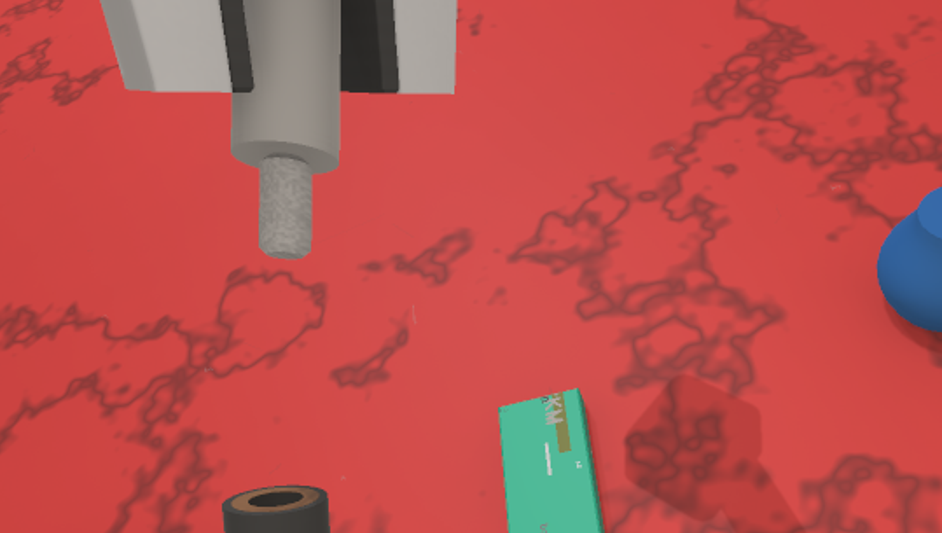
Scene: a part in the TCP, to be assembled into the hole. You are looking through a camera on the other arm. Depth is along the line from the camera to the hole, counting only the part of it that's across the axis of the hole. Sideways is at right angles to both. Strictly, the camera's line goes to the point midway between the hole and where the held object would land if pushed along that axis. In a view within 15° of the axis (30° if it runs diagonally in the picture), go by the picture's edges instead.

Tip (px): x=285, y=255
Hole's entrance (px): x=276, y=499
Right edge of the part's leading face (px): x=303, y=257
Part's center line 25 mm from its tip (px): x=287, y=36
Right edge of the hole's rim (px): x=303, y=496
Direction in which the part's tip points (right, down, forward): [0.00, 1.00, -0.03]
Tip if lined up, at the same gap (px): x=257, y=255

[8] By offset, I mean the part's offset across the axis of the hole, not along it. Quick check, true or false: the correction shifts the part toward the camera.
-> False

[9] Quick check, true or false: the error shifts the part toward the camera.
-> True

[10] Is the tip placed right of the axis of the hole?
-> Yes

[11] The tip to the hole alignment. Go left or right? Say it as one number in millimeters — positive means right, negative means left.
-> -3

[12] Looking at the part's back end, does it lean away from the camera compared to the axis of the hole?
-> Yes

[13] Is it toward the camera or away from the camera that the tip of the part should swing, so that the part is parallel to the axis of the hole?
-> Away

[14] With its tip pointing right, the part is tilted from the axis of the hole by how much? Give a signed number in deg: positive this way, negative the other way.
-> -4

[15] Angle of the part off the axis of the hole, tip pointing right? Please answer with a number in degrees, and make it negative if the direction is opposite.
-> -4
